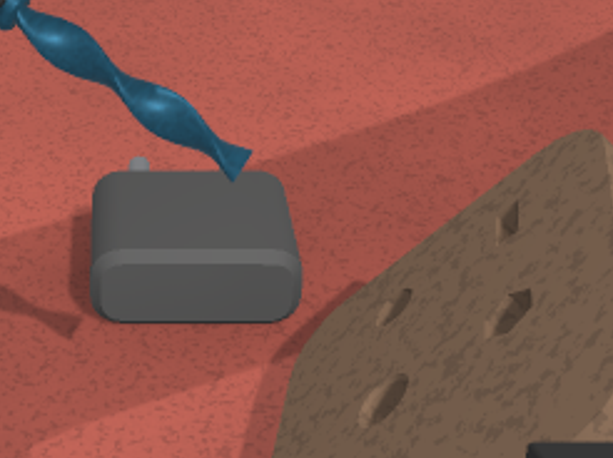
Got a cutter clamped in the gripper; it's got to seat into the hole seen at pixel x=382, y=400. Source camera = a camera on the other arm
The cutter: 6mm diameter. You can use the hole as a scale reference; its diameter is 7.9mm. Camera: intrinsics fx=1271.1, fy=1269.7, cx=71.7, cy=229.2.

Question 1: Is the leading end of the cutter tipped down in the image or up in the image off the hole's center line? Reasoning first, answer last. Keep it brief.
Leading end at (242, 166)
30 mm back along its center line: (47, 33)
If it were straight, that would be at (62, 10)
The difference has a component of 25.9 px down in the image
At about 8.03 px/mm, that's 25.9 / 8.03 = 3.2 mm
Its back end leans asin(3.2 / 30) = 6° that way, so its leading end points up in the image
So: up
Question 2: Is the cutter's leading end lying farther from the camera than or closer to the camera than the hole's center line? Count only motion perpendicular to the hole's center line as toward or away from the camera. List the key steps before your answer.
Leading end at (242, 166), hole at (382, 400)
Gap along the axis ≈ 35.5 mm
Pushed straight in, it lands at (444, 341)
Its miss has a component of 6.2 px closer to the camera
Scale that way ≈ 3.14 px/mm
Offset = 6.2 / 3.14 = 2.0 mm
So: closer
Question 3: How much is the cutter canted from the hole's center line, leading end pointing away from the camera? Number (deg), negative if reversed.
-9
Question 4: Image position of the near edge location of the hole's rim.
(391, 409)
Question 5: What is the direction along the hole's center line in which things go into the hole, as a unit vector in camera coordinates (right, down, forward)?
[0.76, 0.64, 0.14]
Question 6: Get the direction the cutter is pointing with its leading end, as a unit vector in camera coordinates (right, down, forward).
[0.82, 0.57, -0.02]
